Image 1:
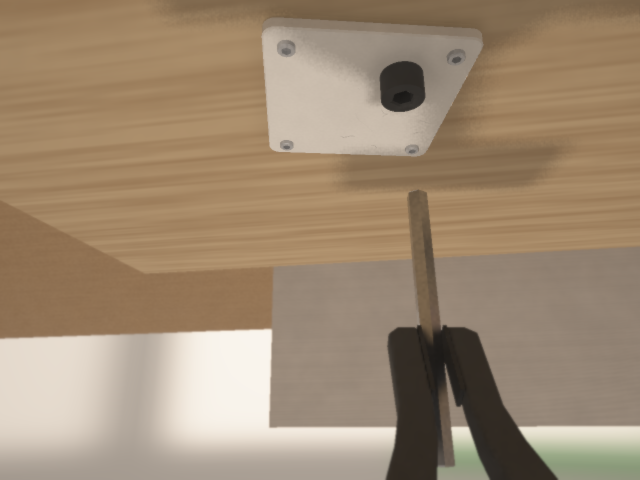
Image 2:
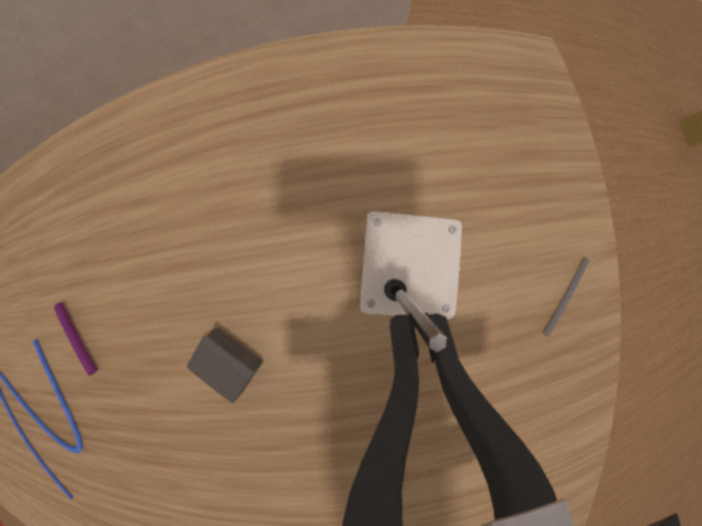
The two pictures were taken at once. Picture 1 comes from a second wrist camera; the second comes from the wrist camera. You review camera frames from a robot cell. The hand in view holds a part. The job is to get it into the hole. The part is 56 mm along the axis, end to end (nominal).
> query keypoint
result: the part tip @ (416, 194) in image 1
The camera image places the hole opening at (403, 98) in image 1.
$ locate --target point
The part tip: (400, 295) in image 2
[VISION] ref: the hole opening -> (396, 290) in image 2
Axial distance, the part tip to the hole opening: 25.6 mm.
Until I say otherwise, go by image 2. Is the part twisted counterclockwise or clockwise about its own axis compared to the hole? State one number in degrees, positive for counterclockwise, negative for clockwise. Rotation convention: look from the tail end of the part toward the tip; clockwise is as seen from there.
5
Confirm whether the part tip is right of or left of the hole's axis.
left
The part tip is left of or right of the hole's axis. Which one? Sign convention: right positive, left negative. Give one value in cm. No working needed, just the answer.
-0.2
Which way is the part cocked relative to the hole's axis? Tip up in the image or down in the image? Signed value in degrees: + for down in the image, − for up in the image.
-6
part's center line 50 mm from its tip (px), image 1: (438, 429)
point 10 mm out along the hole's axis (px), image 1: (405, 134)
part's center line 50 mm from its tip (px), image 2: (431, 335)
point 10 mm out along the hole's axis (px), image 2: (399, 292)
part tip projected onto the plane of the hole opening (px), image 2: (392, 290)
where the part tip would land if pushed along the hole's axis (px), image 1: (409, 99)
